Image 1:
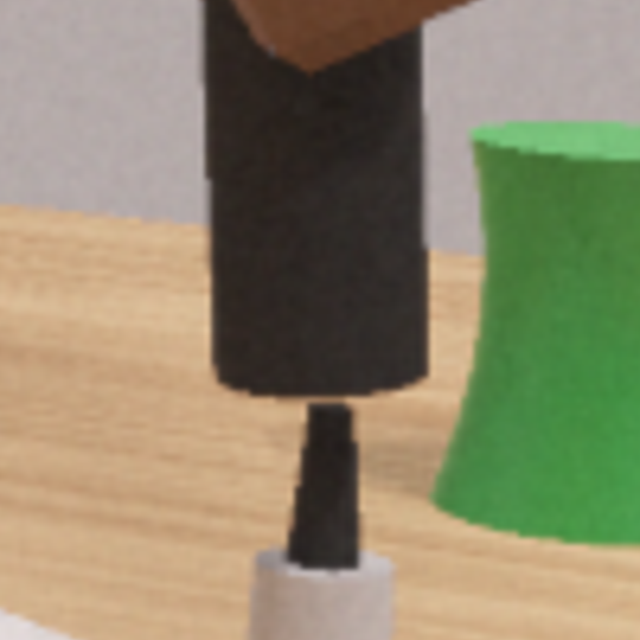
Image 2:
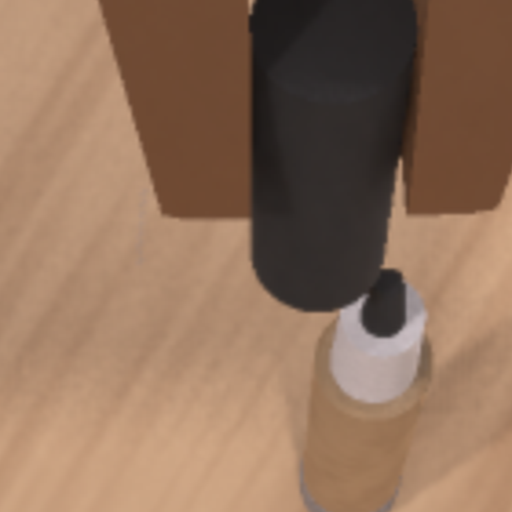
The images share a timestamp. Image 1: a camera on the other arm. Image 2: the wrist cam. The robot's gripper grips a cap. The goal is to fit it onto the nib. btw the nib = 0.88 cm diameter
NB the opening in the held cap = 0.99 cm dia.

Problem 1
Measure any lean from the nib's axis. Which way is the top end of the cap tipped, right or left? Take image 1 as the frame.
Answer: It's tipped left.

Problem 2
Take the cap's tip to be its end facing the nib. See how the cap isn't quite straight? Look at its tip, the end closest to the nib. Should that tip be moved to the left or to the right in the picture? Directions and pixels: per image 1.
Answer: Left
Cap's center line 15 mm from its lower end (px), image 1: [313, 105]
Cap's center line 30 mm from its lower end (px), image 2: [330, 67]
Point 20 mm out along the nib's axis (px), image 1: [350, 53]

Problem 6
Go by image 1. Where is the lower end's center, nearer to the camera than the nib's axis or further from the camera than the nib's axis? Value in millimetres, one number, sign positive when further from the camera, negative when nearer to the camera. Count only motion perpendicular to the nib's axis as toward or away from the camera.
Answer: -6.7

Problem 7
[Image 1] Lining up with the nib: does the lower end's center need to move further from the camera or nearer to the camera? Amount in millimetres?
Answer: Further, 6.7 mm
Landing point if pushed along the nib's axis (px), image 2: [316, 263]
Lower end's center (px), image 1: [321, 378]

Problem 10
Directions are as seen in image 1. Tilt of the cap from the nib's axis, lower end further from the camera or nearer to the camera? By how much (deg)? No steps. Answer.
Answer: Further, 0.9°

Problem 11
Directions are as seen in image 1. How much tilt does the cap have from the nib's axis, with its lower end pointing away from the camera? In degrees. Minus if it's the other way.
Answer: 0.9
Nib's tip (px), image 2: [390, 282]
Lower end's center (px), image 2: [317, 251]
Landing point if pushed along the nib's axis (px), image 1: [318, 430]
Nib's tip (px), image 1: [331, 406]
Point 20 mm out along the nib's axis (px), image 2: [408, 193]
